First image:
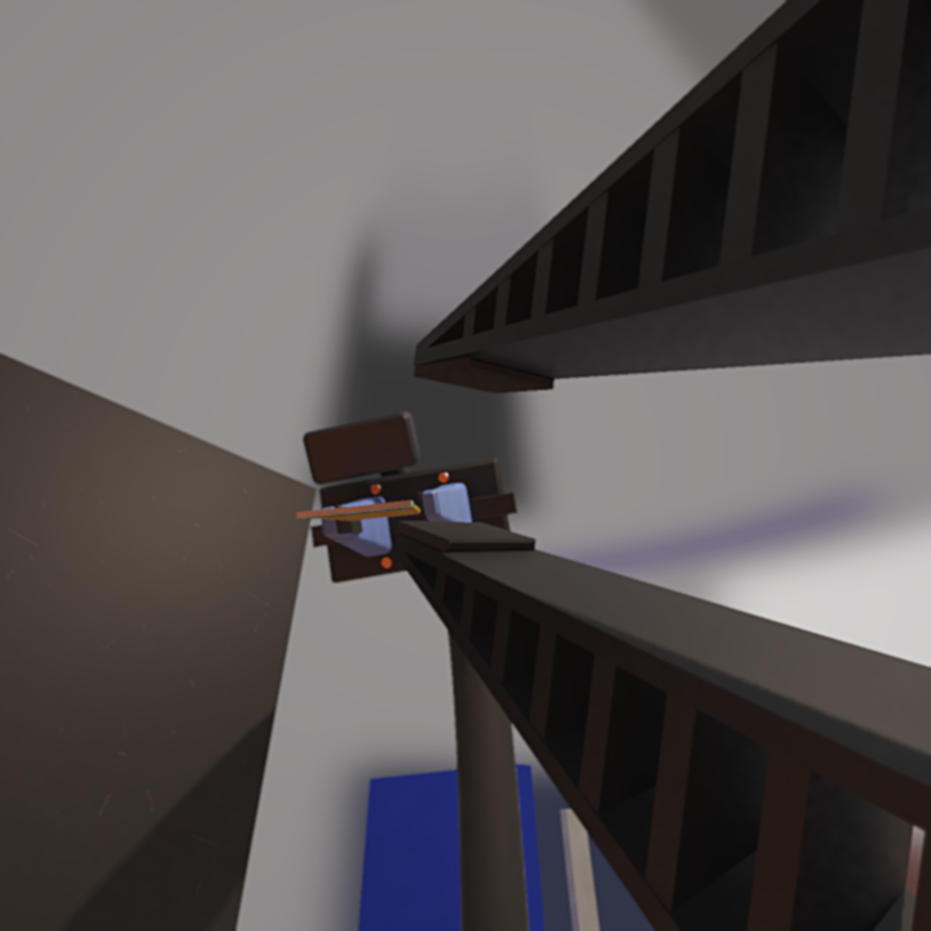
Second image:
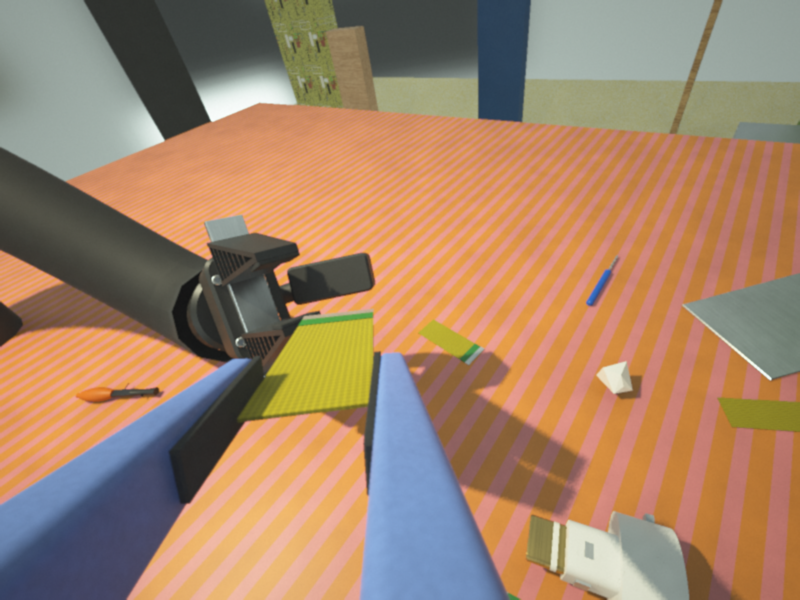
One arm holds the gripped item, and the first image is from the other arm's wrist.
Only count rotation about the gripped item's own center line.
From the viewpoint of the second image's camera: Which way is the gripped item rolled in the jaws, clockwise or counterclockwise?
counterclockwise
